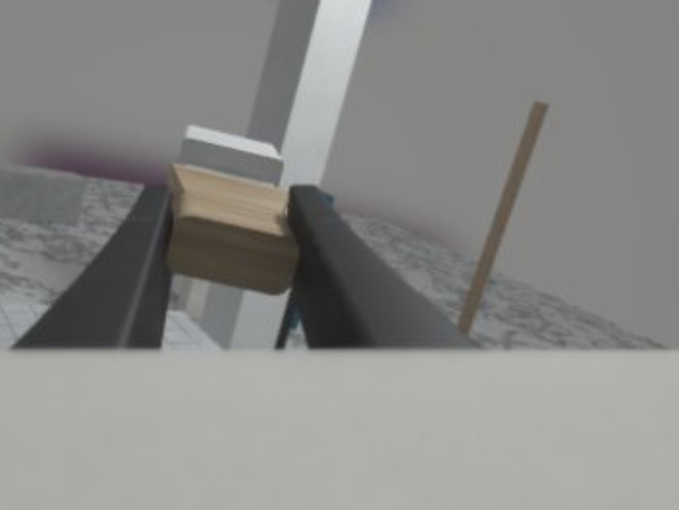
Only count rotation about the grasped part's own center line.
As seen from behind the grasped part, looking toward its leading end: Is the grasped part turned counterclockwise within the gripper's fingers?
No
